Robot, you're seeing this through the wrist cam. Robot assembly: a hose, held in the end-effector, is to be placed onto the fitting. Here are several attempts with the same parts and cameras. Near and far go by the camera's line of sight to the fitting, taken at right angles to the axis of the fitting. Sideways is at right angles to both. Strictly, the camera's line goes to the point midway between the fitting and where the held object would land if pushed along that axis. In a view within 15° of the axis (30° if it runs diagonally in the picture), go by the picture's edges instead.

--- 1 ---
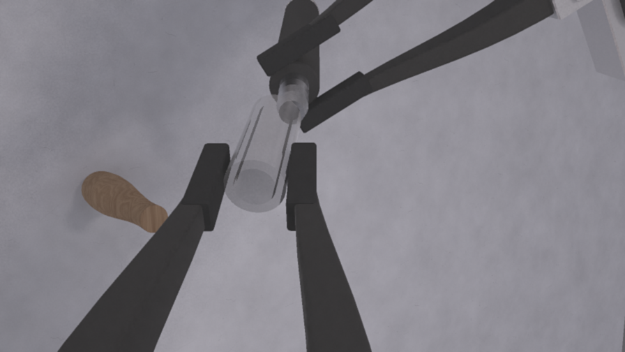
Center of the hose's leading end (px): (275, 117)
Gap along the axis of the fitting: 2.9 mm

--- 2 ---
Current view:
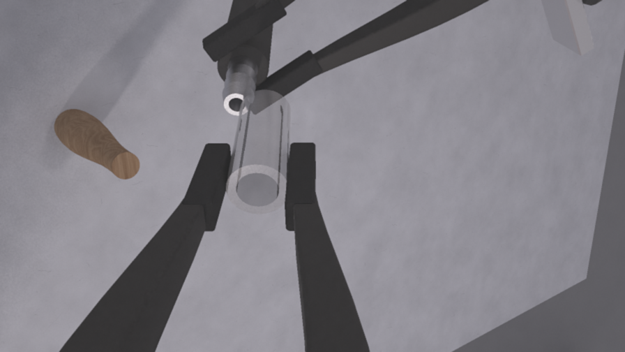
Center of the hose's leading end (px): (265, 112)
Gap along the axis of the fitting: 4.3 mm

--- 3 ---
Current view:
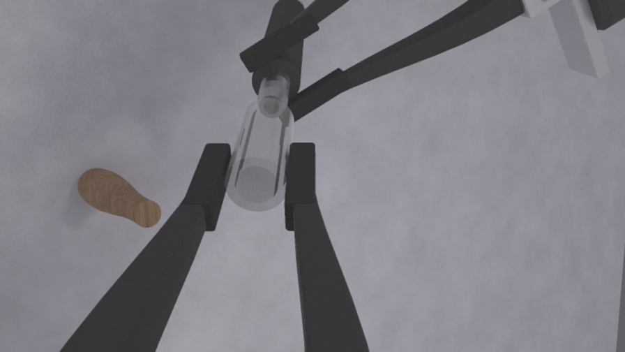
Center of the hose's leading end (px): (268, 121)
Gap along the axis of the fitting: 11.1 mm

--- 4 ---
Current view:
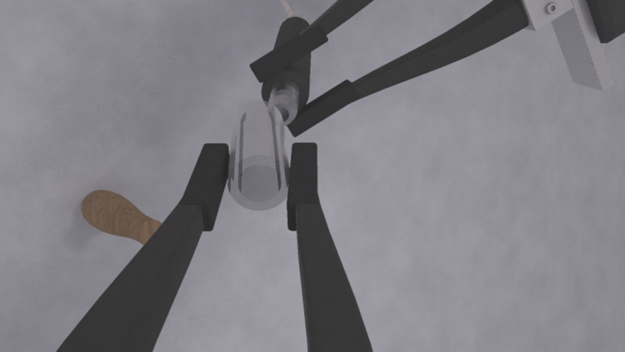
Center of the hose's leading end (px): (257, 123)
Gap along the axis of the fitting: 12.1 mm

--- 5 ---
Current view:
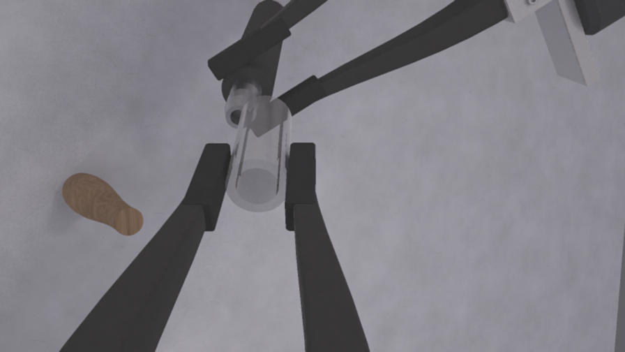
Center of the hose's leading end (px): (266, 118)
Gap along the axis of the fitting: 0.5 mm

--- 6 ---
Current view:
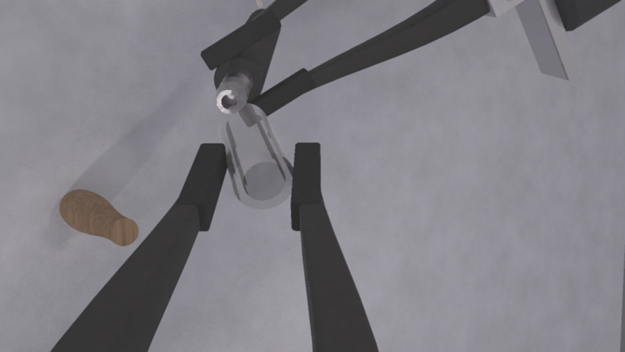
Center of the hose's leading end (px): (243, 127)
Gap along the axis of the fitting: 8.3 mm

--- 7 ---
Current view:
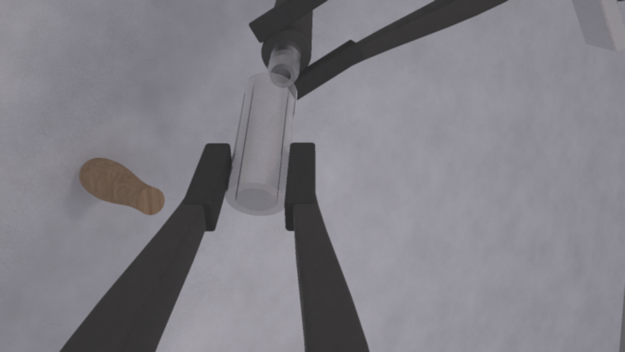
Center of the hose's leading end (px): (270, 91)
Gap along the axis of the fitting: 12.6 mm

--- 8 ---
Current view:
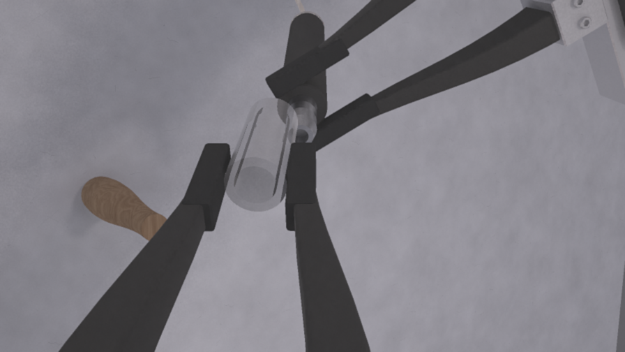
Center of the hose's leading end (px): (272, 121)
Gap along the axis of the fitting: 0.4 mm
